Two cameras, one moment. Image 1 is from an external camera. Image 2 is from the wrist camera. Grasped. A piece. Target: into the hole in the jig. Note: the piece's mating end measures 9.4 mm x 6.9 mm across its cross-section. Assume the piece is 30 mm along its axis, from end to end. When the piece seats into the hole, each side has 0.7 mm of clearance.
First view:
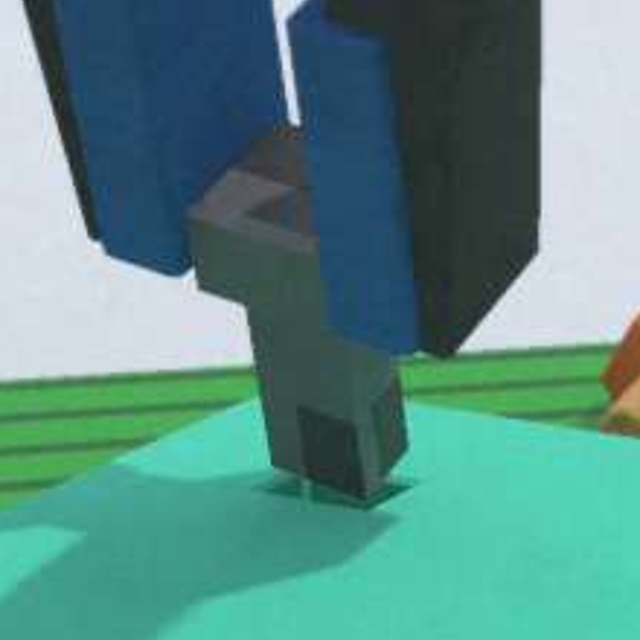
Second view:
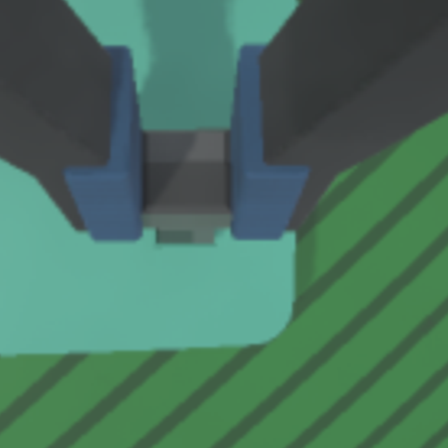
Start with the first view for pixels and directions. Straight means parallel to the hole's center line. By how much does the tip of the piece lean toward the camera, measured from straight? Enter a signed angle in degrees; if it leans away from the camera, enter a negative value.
-27°

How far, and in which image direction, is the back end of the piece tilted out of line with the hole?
5° to the left

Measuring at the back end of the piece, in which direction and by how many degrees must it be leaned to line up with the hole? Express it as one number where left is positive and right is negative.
-5°
